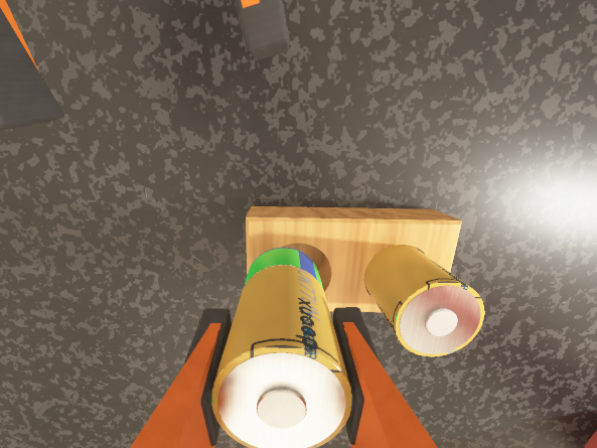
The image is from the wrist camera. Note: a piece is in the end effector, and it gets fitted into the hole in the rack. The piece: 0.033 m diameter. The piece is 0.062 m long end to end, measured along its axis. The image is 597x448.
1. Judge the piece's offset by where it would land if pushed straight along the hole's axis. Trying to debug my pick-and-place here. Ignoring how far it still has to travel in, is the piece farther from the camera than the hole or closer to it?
Closer
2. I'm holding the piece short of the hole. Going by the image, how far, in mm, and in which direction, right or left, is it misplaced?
7.1 mm, left
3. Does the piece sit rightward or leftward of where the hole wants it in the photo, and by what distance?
Leftward, 7.1 mm
